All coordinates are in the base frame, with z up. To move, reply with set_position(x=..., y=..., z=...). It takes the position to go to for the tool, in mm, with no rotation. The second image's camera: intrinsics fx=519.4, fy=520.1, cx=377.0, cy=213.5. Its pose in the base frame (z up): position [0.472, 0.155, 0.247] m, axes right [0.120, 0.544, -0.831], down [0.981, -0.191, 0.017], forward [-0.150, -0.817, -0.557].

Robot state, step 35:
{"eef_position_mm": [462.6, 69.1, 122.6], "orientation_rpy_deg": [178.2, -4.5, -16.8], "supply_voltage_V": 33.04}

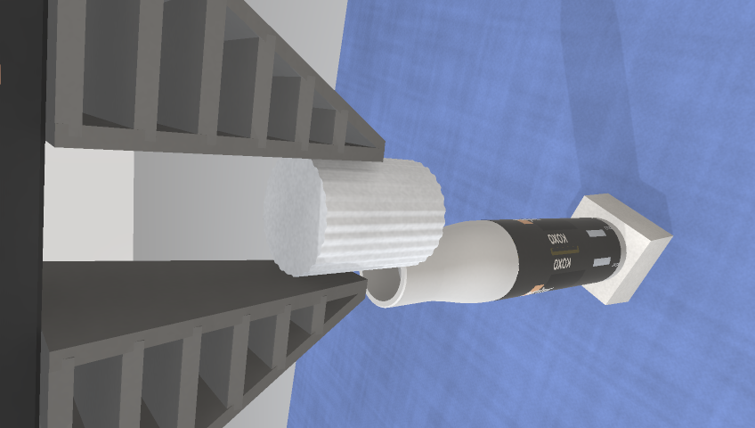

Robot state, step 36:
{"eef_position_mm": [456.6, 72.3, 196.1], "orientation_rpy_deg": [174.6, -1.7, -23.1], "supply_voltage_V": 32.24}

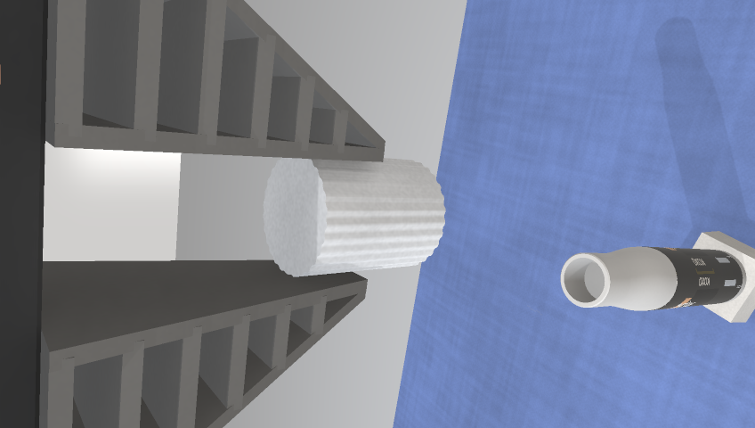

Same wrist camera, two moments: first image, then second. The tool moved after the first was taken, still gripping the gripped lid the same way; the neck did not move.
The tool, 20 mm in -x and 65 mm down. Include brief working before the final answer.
Now at [456.6, 72.3, 196.1]
Move by [-20.0, 0.0, -65.0]
x: 456.6 - 20.0 = 436.6
y: 72.3 + 0.0 = 72.3
z: 196.1 - 65.0 = 131.1
Final answer: set_position(x=436.6, y=72.3, z=131.1)
